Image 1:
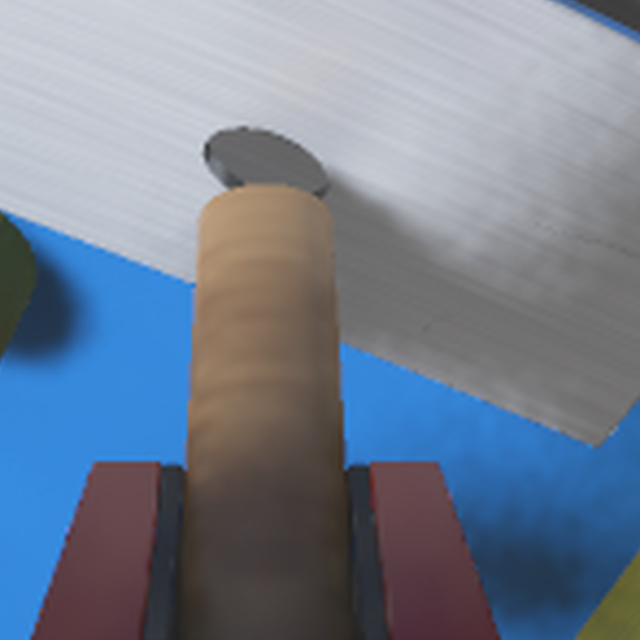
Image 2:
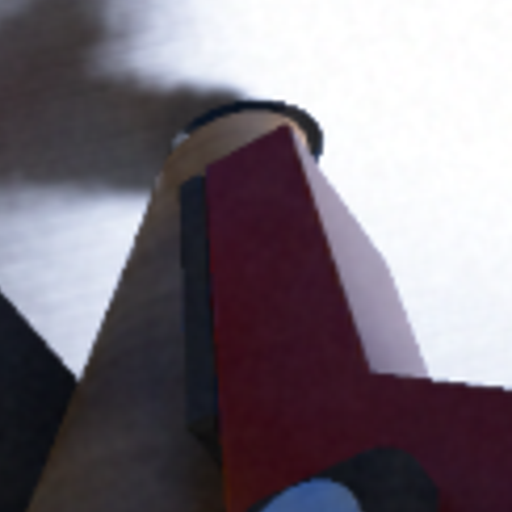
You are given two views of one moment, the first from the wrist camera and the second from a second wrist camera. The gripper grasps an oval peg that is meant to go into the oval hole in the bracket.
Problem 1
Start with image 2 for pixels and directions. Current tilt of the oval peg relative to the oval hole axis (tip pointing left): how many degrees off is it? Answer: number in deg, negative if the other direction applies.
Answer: -10

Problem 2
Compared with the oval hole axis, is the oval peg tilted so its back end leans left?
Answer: yes

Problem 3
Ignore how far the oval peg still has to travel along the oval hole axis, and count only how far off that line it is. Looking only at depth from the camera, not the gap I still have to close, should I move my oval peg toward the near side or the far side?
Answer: Toward the far side.

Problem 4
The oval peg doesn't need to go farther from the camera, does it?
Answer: Yes, it does.

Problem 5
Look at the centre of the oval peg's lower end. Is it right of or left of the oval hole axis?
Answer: left

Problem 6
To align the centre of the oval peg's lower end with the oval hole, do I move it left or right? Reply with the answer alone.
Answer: right

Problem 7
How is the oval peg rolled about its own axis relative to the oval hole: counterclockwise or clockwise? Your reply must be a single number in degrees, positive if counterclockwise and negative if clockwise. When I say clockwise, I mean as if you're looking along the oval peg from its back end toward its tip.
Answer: 20

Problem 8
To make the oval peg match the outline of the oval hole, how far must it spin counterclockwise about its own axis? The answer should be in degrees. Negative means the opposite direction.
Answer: -20
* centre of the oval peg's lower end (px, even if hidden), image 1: (265, 216)
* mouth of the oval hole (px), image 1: (265, 169)
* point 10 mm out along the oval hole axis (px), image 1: (245, 232)
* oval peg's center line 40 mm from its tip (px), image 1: (265, 597)
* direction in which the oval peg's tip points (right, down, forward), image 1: [0.00, -0.76, 0.65]
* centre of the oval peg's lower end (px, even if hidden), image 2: (232, 168)
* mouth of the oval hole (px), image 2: (246, 152)
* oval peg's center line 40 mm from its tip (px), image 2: (156, 441)
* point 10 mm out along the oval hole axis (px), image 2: (259, 195)
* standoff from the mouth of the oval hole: 5.6 mm
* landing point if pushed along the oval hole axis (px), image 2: (226, 145)
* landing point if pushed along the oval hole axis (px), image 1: (276, 181)
